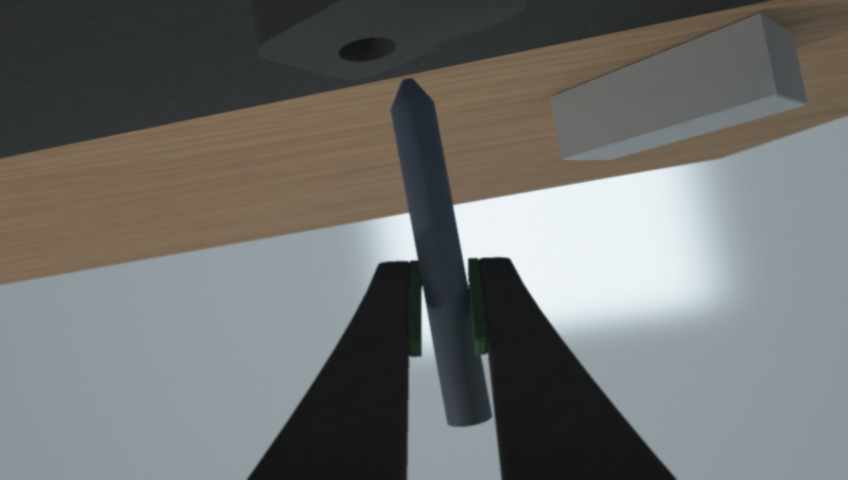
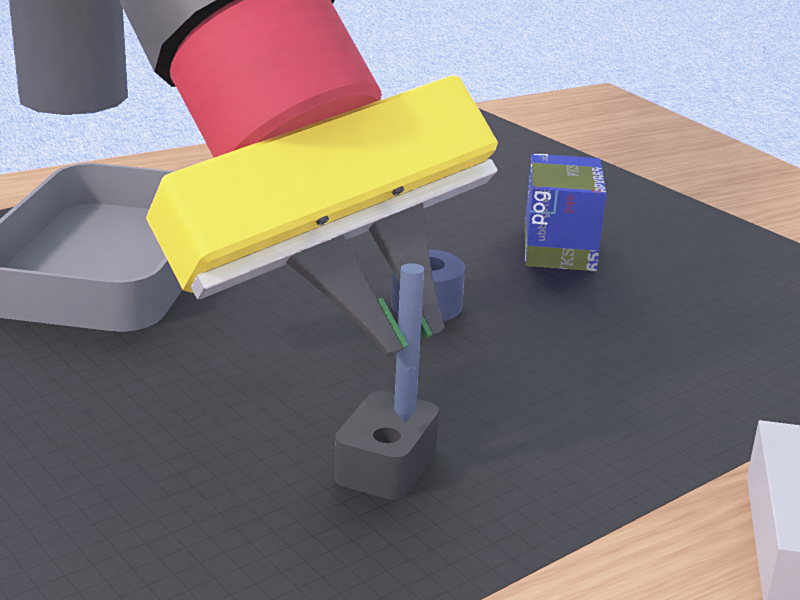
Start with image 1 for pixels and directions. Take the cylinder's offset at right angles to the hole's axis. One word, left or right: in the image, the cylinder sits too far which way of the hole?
right

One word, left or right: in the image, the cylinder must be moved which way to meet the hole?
left

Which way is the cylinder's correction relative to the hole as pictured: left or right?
Left

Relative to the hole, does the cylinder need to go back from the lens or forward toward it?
Forward toward the lens, 2 mm.
